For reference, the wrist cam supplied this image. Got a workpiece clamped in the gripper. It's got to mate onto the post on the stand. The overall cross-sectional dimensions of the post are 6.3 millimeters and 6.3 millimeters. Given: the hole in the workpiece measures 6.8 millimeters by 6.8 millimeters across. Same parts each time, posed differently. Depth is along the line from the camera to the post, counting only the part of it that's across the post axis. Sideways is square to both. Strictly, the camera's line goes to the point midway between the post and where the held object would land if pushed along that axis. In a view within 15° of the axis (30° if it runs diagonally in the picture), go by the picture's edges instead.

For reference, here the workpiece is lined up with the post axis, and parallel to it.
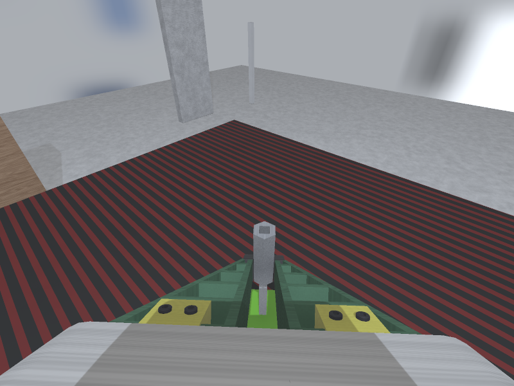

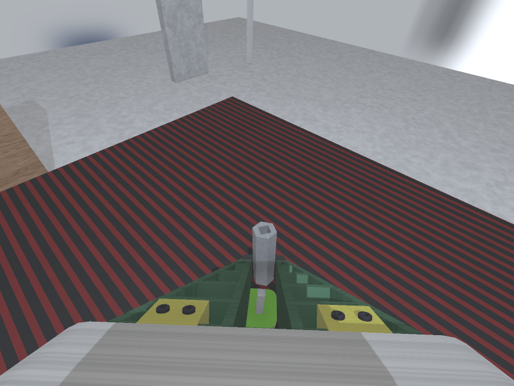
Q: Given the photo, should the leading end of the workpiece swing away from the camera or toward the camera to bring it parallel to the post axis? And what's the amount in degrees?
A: away, 8°
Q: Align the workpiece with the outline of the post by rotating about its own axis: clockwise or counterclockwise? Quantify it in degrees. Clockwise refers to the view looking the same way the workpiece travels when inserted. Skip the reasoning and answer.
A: clockwise, 18°
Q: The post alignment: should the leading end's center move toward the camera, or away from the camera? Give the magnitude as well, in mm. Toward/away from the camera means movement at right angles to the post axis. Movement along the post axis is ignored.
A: away, 1.4 mm
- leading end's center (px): [263, 277]
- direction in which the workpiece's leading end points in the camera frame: [0.00, 0.80, 0.60]

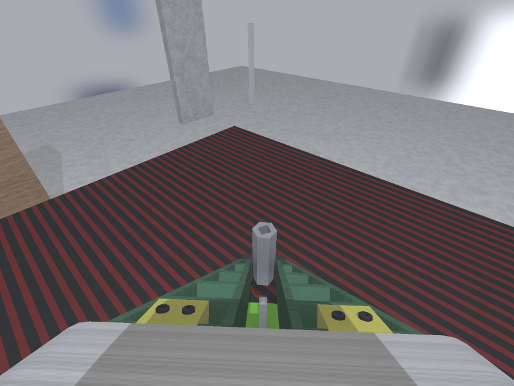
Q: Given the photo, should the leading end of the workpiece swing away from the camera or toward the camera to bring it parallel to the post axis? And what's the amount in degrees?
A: 0°
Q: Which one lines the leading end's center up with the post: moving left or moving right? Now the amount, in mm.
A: right, 0.3 mm
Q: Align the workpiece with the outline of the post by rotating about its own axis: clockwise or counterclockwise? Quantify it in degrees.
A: clockwise, 25°
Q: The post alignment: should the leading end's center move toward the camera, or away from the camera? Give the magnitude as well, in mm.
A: toward, 5.5 mm
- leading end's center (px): [263, 277]
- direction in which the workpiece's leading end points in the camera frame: [0.00, 0.80, 0.60]

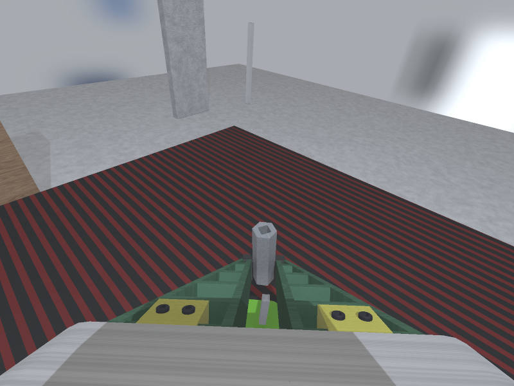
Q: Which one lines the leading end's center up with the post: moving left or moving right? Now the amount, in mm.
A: right, 4.3 mm
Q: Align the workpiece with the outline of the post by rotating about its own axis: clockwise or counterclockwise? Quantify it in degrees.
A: clockwise, 23°
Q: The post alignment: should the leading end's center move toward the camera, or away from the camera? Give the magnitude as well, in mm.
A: away, 2.5 mm
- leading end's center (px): [263, 277]
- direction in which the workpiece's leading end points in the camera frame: [0.00, 0.80, 0.60]

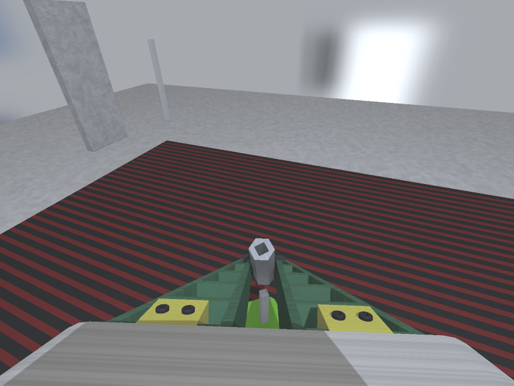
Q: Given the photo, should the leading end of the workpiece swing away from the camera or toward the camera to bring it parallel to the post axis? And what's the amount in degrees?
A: toward, 20°
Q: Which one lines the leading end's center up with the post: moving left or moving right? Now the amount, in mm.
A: left, 0.1 mm
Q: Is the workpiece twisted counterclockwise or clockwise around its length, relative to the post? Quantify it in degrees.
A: counterclockwise, 9°
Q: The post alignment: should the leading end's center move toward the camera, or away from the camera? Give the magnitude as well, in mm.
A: toward, 1.9 mm
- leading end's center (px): [264, 275]
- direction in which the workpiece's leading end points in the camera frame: [0.05, 0.59, 0.81]

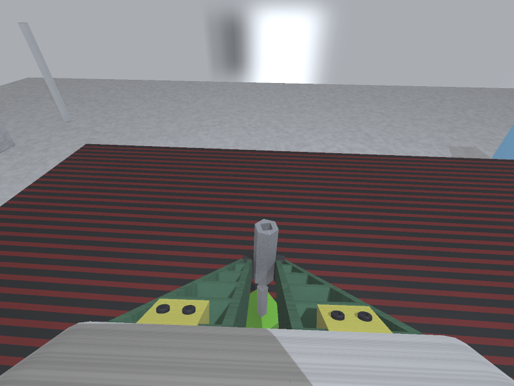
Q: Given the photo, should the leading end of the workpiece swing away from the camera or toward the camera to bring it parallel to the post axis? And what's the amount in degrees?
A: away, 4°
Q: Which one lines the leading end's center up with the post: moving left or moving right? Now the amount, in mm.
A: 0.0 mm
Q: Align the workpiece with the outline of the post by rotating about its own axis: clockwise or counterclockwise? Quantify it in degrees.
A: counterclockwise, 23°
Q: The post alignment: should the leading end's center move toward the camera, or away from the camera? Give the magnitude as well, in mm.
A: 0.0 mm
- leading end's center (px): [262, 277]
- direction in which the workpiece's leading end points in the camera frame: [-0.03, 0.84, 0.55]

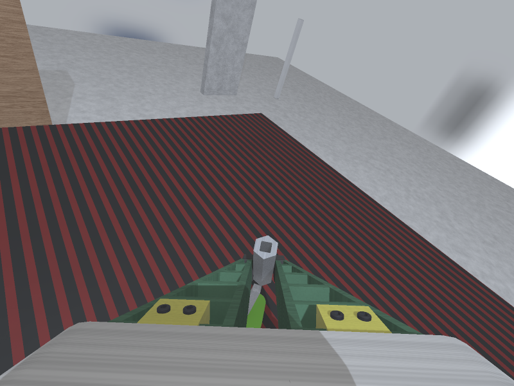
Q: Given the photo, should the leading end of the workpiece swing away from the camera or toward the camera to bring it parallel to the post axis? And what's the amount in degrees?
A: toward, 18°
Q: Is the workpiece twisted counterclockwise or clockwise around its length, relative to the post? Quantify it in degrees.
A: counterclockwise, 3°
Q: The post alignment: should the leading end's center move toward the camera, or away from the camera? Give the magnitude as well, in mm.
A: toward, 2.0 mm
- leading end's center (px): [262, 275]
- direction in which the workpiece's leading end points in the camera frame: [-0.02, 0.61, 0.79]

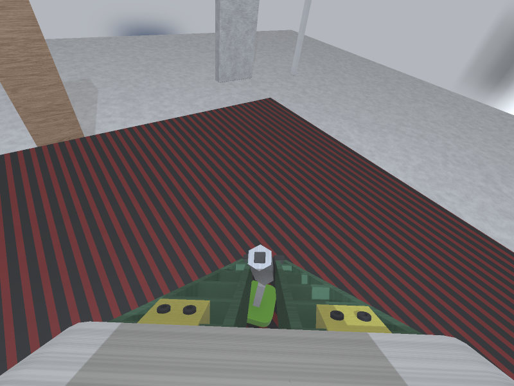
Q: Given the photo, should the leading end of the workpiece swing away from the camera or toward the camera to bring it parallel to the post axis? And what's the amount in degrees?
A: toward, 19°
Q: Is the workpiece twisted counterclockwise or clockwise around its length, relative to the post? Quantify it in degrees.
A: counterclockwise, 11°
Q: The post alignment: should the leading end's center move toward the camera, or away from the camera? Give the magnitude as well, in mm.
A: away, 1.7 mm
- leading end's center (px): [264, 274]
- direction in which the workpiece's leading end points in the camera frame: [0.08, 0.49, 0.87]
